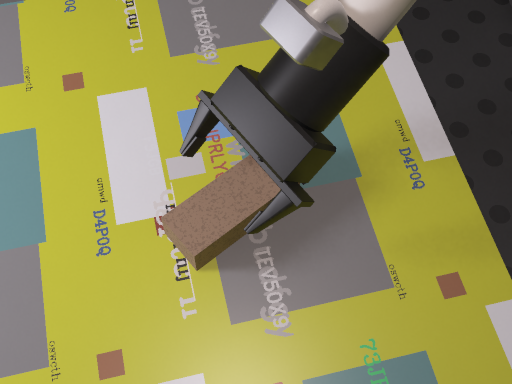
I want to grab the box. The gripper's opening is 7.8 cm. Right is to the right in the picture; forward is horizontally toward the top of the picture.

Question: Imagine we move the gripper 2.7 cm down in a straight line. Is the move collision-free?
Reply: Yes
